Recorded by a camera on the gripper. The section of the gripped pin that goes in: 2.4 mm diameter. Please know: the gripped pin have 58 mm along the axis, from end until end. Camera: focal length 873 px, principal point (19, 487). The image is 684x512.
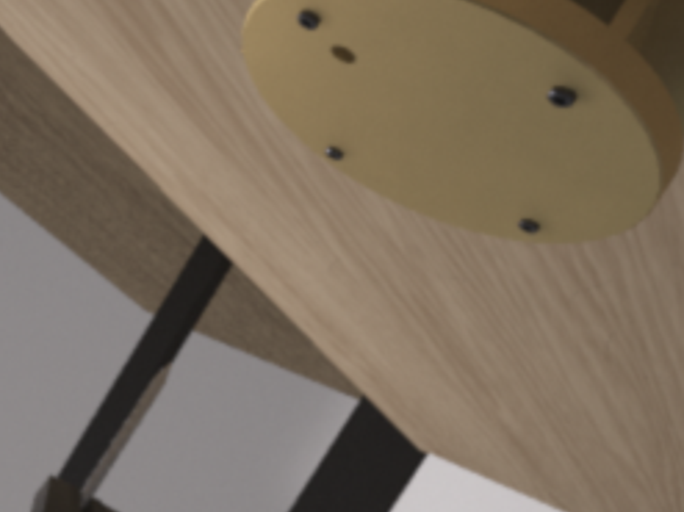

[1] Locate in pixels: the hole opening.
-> (343, 54)

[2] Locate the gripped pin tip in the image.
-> (171, 363)

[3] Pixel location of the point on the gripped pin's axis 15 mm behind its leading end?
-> (125, 434)

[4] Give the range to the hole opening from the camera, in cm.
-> 18.1 cm

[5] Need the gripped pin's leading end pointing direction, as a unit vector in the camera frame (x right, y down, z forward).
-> [0.53, -0.84, -0.08]

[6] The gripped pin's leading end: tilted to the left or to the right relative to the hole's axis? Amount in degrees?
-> 1° right

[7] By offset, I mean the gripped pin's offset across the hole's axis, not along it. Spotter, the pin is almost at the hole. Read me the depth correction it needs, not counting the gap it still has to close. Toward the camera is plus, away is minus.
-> -4 mm

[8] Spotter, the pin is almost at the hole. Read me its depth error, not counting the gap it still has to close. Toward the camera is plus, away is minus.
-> +4 mm
